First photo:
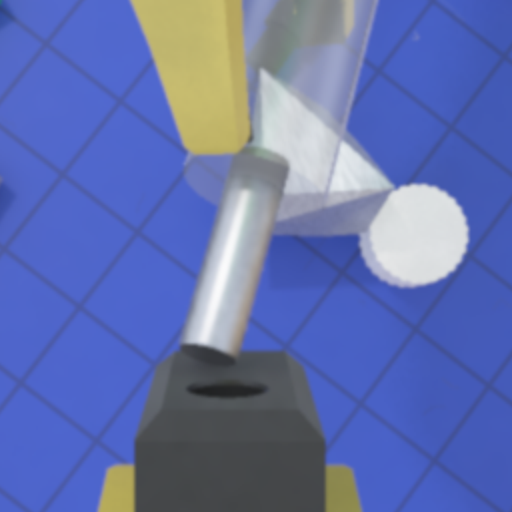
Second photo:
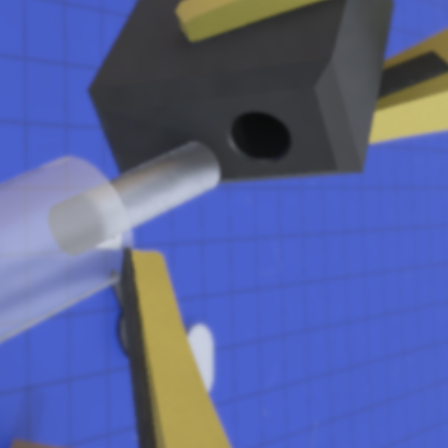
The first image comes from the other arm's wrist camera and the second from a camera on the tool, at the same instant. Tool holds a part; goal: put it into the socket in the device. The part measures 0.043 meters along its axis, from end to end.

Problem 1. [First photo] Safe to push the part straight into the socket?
Not yet. Tilt the part's tail end 15° left and 28° towards the camera, pivoting on its tip. Move the part 1.7 mm right and 6.6 mm towards the camera. Then push it straight in.
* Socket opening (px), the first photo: (227, 388)
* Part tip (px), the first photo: (207, 354)
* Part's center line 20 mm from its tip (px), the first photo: (262, 157)
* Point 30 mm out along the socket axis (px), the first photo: (227, 17)
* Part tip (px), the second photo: (202, 164)
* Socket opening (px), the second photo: (259, 137)
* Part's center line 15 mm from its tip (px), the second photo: (99, 213)
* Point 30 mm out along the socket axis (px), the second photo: (195, 336)
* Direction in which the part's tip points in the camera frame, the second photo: [0.80, -0.29, 0.53]
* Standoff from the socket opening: 1.5 mm
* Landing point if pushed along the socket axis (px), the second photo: (205, 156)
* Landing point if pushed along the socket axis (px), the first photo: (207, 371)
